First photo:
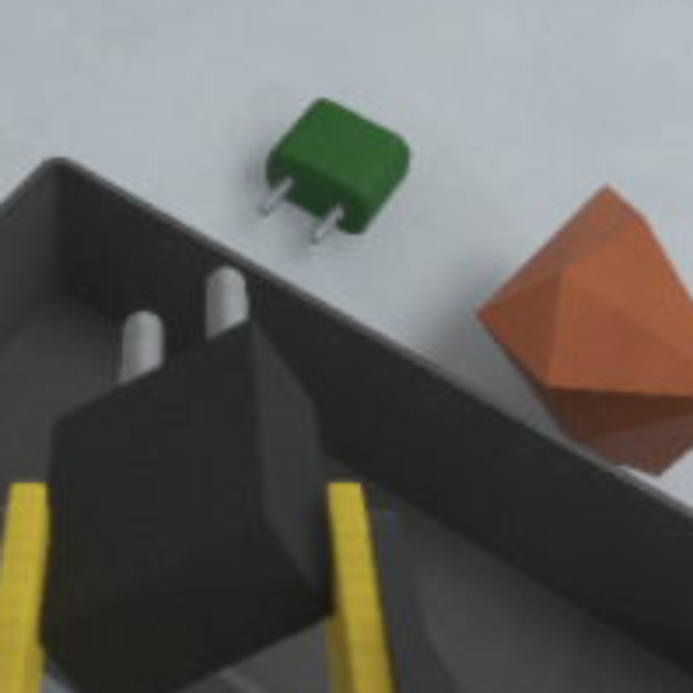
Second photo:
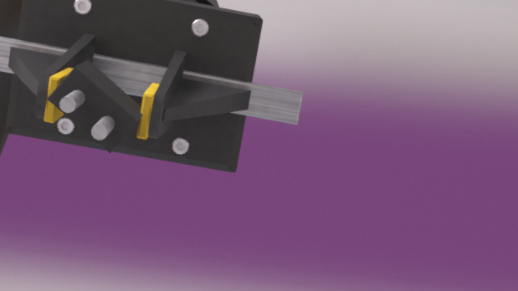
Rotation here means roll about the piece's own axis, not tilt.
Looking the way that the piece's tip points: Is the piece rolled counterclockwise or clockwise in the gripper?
Counterclockwise
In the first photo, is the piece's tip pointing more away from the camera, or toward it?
Away
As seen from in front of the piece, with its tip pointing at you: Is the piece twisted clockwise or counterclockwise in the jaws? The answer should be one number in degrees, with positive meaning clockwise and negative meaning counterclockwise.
32
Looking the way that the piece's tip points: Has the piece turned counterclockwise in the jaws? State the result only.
Yes
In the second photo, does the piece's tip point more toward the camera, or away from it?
Toward
